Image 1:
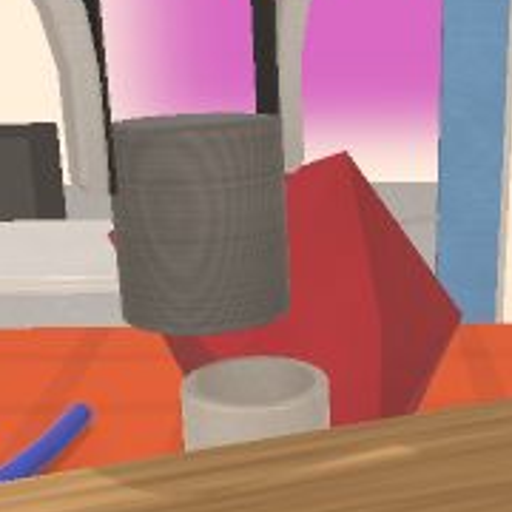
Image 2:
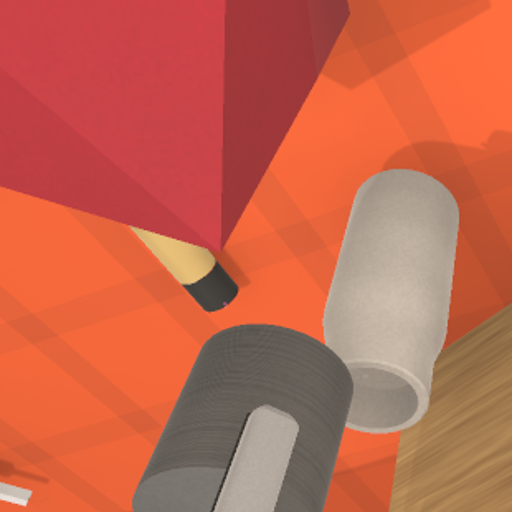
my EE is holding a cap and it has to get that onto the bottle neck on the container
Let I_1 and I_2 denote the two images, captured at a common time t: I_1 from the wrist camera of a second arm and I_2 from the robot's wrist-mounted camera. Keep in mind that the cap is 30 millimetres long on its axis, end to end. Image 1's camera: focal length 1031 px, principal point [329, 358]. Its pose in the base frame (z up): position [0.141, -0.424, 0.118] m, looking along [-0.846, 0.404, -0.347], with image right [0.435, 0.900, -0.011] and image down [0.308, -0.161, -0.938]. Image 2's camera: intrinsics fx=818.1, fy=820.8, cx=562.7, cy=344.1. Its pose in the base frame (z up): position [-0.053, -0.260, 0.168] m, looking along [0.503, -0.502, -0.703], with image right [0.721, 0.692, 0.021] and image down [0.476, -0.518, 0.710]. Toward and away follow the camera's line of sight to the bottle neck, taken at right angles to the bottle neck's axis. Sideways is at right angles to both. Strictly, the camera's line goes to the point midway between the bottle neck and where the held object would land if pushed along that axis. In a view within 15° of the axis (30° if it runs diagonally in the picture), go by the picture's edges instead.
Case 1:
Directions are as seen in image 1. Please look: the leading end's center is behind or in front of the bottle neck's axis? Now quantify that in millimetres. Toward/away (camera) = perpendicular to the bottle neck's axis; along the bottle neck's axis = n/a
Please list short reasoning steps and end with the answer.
Image 1: leading end at [207, 310], bottle neck at [255, 380]
Image 2: leading end at [277, 378], bottle neck at [371, 399]
Let g be the gap along the axis, d the offset away from image 1's camera, and s the offset to the right in image 1
s ≈ -7.0 mm
In image 1 it looks 11.7 mm out along the axis: 0.93 g + 0.37 d + 0.01 s = 11.7
In image 2 it looks -0.9 mm out along the axis: 0.77 g - 0.47 d - 0.44 s = -0.9
Solving: g = 5.6 mm, d = 17.7 mm
Answer: 17.7 mm behind

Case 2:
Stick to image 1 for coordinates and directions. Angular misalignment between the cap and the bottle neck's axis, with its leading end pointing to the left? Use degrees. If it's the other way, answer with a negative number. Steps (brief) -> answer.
Leading end at [207, 310]
30 mm back along its center line: [193, 124]
If it were straight, that would be at [196, 124]
The difference has a component of 3.1 px to the left
At about 6.54 px/mm, that's 3.1 / 6.54 = 0.5 mm
Its rear end leans asin(0.5 / 30) = 1° that way, so its leading end points to the right
Answer: -1

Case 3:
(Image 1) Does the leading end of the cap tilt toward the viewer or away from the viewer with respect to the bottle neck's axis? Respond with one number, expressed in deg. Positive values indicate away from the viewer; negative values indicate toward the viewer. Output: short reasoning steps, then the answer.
If it were straight, the cap would be seen about 73° from end-on
It's seen about 74° from end-on
Its rear end leans 74 - 73 = 1° away from the viewer, so its leading end points toward the viewer
Answer: -1

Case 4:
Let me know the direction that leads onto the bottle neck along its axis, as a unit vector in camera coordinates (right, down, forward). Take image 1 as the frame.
[0.01, 0.94, 0.35]

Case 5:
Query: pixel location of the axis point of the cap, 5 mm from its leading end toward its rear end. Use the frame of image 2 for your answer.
[269, 399]

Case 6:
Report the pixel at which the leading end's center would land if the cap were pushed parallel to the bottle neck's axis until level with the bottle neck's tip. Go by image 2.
[284, 355]

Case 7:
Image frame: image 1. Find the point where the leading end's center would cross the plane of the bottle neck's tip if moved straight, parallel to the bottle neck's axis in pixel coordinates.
[208, 343]
